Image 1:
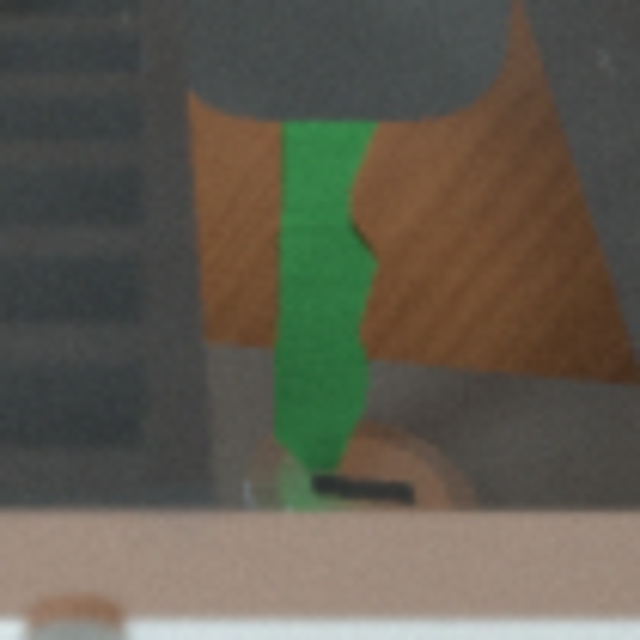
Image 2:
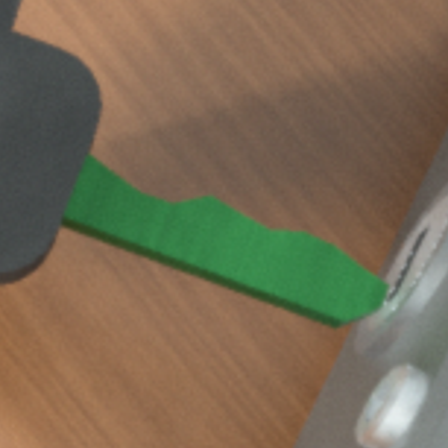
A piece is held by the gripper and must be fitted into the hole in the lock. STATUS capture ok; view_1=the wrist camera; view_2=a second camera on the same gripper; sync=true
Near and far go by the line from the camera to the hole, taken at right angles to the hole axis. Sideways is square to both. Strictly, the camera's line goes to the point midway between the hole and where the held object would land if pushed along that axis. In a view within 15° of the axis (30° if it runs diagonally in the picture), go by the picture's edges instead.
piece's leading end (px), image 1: (322,461)
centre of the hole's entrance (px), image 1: (363,490)
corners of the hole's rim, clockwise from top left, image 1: (309,473), (412,483), (417,506), (312,496)
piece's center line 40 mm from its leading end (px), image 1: (339,13)
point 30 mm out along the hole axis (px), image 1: (424,154)
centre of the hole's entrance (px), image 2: (408,264)
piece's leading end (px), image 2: (381,300)
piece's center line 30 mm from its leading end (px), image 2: (94,193)
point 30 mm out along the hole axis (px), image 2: (127,129)
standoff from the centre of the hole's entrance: 0.3 mm
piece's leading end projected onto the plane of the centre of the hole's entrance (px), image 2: (384,301)
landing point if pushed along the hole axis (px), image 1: (321,465)
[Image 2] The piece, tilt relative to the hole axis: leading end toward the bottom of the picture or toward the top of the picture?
up
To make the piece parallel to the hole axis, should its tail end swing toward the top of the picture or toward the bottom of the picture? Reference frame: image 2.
up
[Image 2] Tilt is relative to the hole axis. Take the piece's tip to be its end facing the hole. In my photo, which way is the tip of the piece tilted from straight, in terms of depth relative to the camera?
Away from the camera
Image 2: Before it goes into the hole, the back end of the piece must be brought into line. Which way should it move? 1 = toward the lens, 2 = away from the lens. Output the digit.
2
